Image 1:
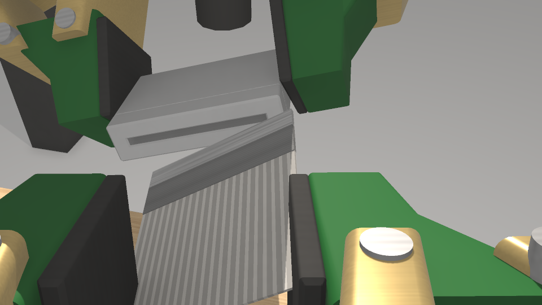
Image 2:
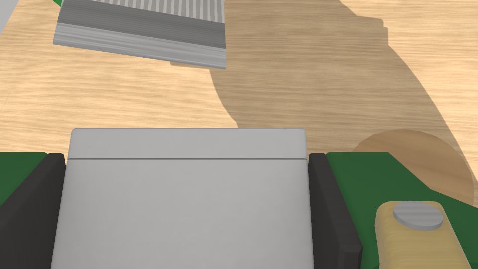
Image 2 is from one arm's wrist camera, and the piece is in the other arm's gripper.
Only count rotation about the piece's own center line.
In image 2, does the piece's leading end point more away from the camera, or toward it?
Toward
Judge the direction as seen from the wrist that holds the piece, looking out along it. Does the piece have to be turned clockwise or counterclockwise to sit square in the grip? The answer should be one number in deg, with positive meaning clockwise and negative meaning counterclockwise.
29
